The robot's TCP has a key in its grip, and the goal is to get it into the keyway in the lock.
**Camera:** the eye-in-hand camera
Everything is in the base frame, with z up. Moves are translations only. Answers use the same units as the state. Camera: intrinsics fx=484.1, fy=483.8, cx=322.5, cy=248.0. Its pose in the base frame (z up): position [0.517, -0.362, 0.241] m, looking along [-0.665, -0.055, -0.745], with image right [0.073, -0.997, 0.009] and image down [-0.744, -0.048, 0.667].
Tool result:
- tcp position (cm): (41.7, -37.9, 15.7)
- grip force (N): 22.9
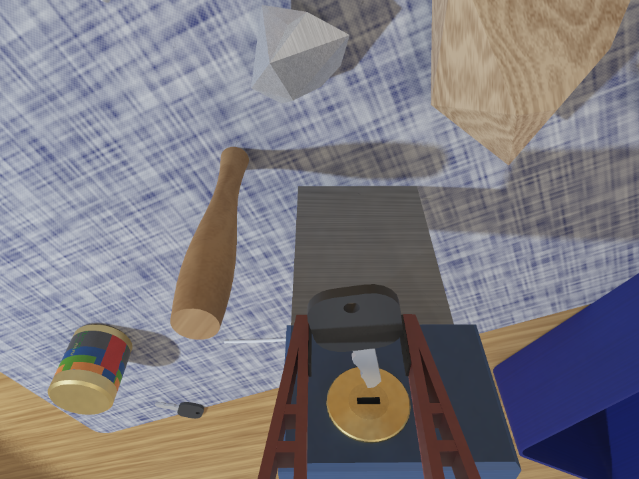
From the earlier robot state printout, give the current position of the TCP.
(41.7, -37.9, 15.7)
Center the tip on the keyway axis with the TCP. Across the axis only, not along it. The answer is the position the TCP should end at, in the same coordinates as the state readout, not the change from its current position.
(41.7, -37.9, 15.6)
